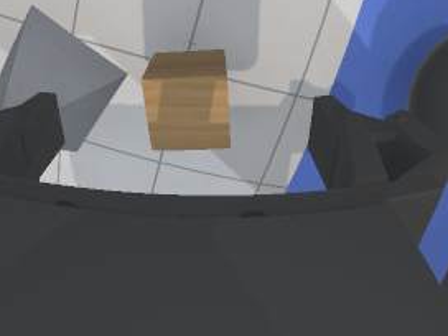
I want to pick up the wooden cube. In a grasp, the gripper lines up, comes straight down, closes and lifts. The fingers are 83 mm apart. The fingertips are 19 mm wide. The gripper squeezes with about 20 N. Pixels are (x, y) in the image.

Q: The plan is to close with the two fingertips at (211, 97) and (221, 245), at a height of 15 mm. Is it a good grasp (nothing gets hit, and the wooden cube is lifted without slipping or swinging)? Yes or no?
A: No
